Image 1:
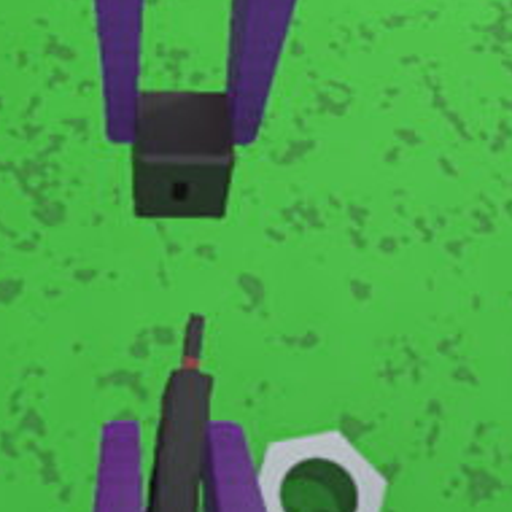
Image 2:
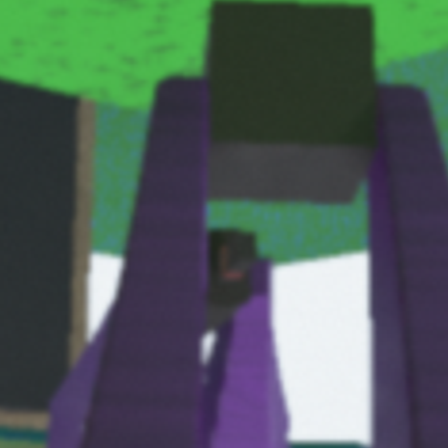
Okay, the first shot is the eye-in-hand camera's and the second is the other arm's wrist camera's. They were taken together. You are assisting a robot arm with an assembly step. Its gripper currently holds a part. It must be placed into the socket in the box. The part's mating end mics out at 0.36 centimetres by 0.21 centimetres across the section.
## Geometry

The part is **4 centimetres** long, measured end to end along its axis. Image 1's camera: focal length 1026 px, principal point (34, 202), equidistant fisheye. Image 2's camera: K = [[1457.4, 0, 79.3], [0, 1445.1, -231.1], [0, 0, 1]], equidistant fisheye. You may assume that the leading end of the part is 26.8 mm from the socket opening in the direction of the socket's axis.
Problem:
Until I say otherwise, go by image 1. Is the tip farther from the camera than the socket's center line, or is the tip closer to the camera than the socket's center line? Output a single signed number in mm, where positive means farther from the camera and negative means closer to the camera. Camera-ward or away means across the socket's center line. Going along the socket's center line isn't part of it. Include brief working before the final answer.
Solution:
Image 1: tip at (195, 320), socket at (179, 191)
Image 2: tip at (248, 245), socket at (268, 139)
Let g be the gap along the axis, d the offset away from image 1's camera, and s the offset to the right in image 1
s ≈ 0.8 mm
In image 1 it looks 18.0 mm out along the axis: 0.73 g + 0.68 d = 18.0
In image 2 it looks 12.6 mm out along the axis: 0.39 g - 0.92 d - 0.07 s = 12.6
Solving: g = 26.9 mm, d = -2.4 mm
Answer: -2.4
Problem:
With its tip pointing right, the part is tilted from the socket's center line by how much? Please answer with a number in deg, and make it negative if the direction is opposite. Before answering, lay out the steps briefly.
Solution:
Tip at (195, 320)
20 mm back along its center line: (179, 448)
If it were straight, that would be at (204, 446)
The difference has a component of 25.1 px left
At about 7.79 px/mm, that's 25.1 / 7.79 = 3.2 mm
Its rear end leans asin(3.2 / 20) = 9° that way, so its tip points right
Answer: 9
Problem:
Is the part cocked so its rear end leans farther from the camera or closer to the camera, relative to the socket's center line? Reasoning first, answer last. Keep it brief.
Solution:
If it were straight, the part would be seen about 54° from end-on
It's seen about 57° from end-on
Its rear end leans 57 - 54 = 3° farther from the camera, so its tip points closer to the camera
Answer: farther
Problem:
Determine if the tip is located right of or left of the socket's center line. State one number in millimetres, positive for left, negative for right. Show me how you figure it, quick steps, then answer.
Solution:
Tip at (195, 320), socket at (179, 191)
Gap along the axis ≈ 26.8 mm
Pushed straight in, it lands at (184, 181)
Its miss has a component of 5.0 px right
Scale that way ≈ 6.36 px/mm
Offset = 5.0 / 6.36 = 0.8 mm
Answer: -0.8
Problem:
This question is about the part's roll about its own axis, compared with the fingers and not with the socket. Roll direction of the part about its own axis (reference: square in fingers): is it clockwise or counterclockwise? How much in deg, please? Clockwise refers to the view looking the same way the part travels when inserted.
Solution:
Can't tell exactly from this view: probably between 13° clockwise and 15° counterclockwise. A closer look or another angle would help.
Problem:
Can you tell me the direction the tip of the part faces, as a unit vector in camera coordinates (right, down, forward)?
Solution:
[0.19, -0.76, 0.62]
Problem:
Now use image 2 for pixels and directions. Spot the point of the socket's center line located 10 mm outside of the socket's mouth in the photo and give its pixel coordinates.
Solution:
(259, 175)
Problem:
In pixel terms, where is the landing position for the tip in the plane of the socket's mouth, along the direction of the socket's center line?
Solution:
(273, 161)
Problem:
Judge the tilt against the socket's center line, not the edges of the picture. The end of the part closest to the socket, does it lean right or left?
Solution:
It leans right.
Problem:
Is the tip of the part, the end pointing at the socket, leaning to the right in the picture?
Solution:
Yes
